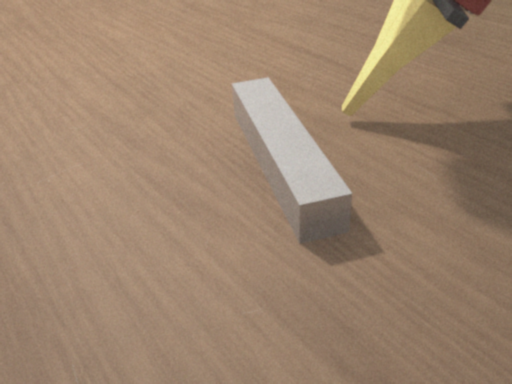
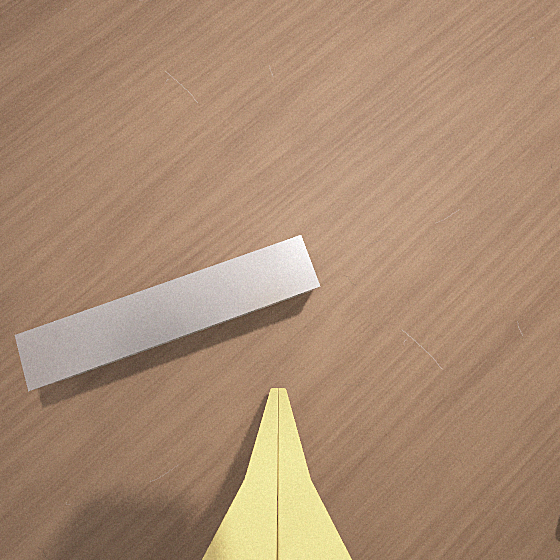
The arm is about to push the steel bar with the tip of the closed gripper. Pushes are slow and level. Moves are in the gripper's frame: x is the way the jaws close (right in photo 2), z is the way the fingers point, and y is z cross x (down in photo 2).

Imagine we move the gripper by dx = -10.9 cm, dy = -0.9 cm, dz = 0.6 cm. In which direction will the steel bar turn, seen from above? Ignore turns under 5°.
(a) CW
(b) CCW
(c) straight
a

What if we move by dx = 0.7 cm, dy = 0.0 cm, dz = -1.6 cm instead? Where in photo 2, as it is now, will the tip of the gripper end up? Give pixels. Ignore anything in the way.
(295, 422)

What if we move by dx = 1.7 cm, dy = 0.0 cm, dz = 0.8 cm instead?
(312, 379)

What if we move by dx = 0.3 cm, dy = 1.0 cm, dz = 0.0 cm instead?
(284, 406)
